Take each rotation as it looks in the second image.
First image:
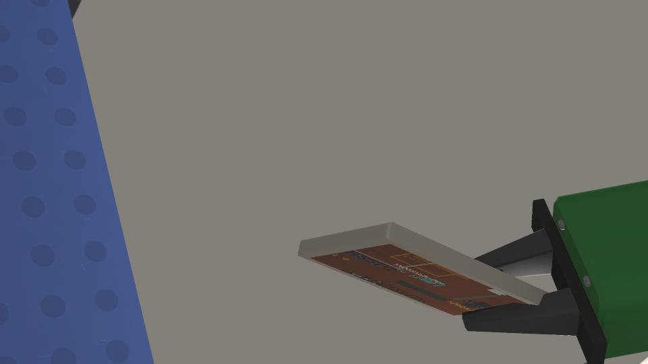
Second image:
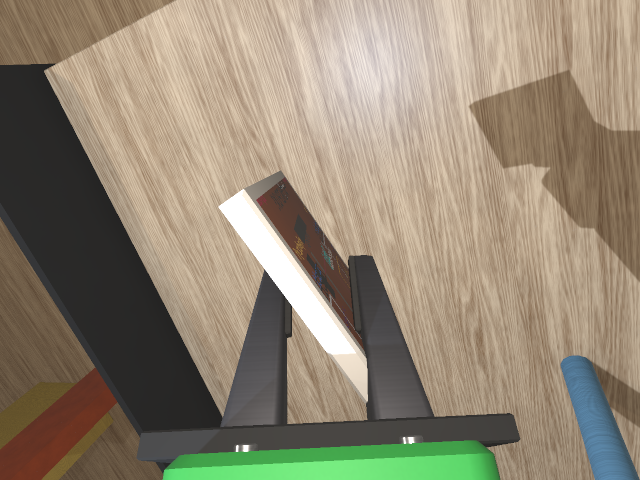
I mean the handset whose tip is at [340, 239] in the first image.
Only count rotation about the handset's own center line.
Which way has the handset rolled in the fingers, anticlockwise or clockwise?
anticlockwise

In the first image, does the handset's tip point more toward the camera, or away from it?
toward

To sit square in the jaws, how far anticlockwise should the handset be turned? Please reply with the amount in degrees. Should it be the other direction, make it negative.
-31

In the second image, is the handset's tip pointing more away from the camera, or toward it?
away
